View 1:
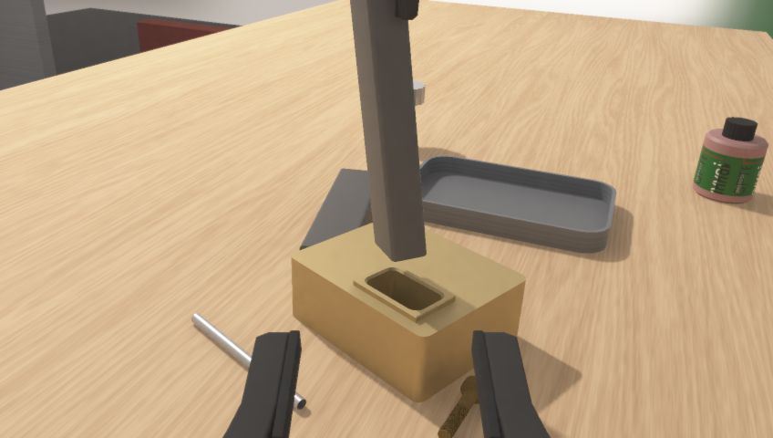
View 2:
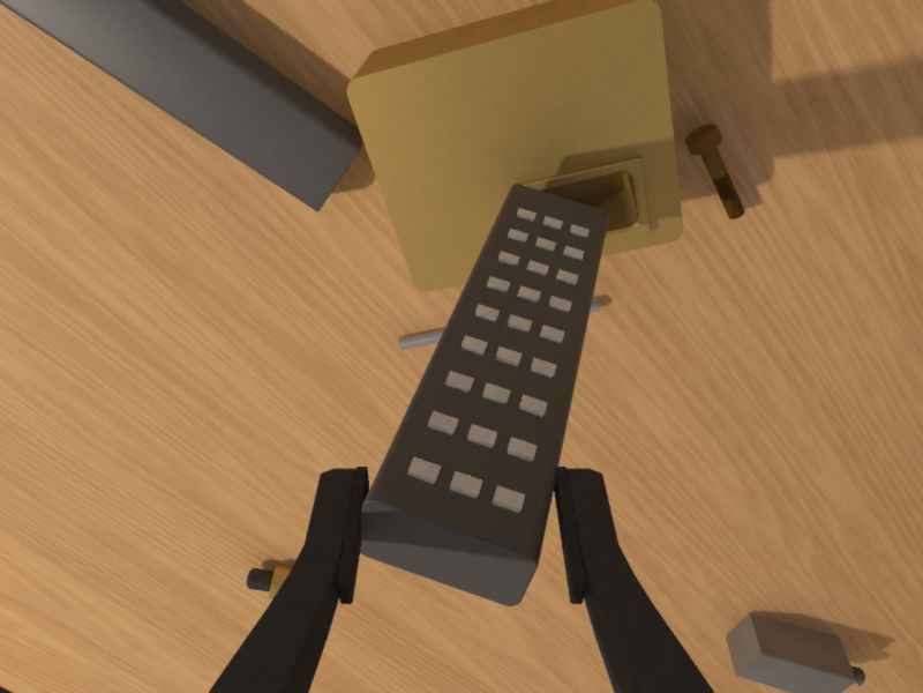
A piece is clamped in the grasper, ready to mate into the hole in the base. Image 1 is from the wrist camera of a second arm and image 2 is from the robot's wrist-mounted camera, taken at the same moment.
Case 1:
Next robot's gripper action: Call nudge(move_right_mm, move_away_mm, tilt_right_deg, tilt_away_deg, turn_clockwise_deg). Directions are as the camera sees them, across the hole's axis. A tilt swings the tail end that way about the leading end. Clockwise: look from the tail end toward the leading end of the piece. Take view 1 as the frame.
nudge(2.8, -10.3, 8, -8, -27)
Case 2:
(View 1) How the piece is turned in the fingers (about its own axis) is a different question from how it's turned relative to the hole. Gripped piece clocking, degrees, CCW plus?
-11°
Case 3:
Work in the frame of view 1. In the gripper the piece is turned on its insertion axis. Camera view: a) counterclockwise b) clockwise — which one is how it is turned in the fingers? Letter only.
b
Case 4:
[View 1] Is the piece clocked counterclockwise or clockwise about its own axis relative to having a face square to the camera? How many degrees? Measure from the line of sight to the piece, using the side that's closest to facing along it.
16 degrees counterclockwise
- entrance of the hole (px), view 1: (403, 287)
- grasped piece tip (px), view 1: (399, 248)
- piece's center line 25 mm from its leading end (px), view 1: (395, 196)
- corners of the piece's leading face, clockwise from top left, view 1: (373, 242), (406, 236), (428, 255), (392, 262)
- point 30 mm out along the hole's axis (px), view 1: (407, 228)
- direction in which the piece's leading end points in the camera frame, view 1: [0.09, 0.95, 0.30]
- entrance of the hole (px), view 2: (583, 210)
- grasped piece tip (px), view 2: (553, 220)
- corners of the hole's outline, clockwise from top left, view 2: (525, 194), (632, 170), (640, 226), (538, 247)
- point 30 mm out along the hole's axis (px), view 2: (591, 255)
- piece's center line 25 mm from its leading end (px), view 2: (539, 263)
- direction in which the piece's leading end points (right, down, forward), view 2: [0.25, -0.60, 0.76]
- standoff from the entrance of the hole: 14.3 mm
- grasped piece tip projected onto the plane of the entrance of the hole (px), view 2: (551, 201)
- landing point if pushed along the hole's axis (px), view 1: (398, 275)
